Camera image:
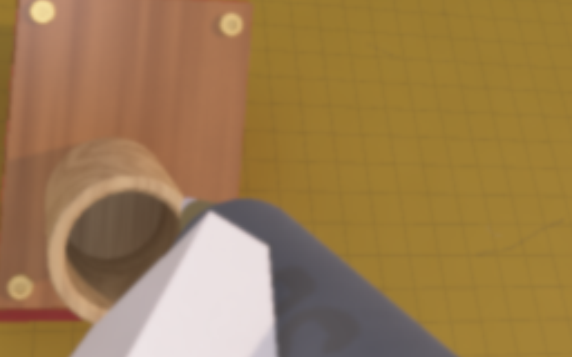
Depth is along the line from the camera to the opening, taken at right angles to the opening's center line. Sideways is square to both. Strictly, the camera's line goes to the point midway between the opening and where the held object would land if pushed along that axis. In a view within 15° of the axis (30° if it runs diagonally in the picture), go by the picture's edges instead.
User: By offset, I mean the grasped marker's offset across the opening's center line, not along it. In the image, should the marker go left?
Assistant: Yes
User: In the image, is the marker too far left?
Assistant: No
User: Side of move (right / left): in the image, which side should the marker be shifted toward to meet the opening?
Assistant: Left
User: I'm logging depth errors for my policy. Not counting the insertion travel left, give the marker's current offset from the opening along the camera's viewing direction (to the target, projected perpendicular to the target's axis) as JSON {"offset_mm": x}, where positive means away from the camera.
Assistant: {"offset_mm": -8.3}
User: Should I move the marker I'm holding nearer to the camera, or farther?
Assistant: I should move it farther.
